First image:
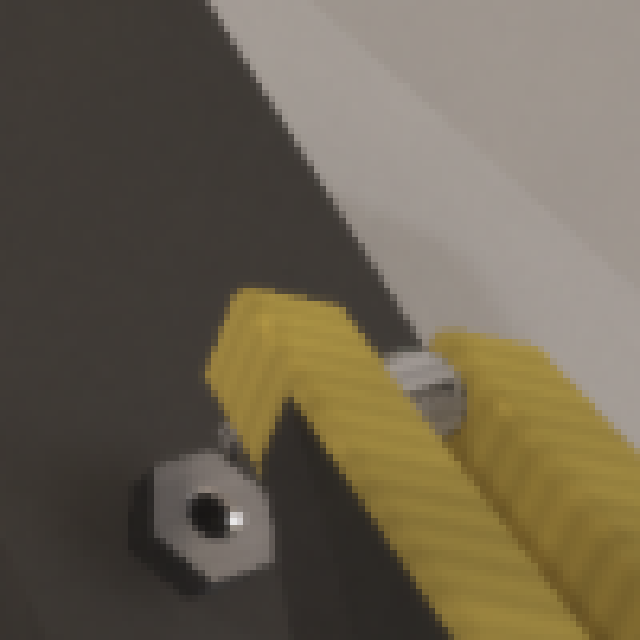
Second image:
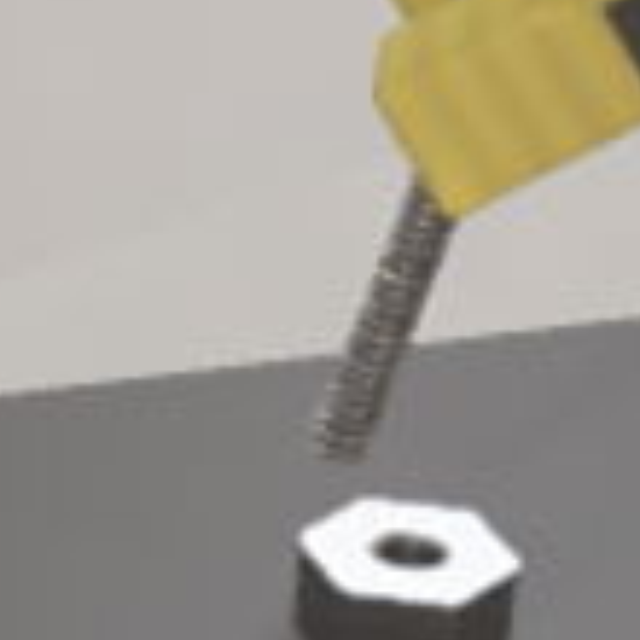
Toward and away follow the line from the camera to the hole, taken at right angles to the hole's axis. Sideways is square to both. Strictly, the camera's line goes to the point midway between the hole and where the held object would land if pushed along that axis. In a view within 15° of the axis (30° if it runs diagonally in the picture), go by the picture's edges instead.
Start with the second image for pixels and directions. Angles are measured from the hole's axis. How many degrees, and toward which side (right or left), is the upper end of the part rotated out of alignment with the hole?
14° to the right
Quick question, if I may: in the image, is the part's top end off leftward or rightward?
It is off 14° rightward.
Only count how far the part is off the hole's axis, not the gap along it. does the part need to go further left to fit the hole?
no
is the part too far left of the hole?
yes
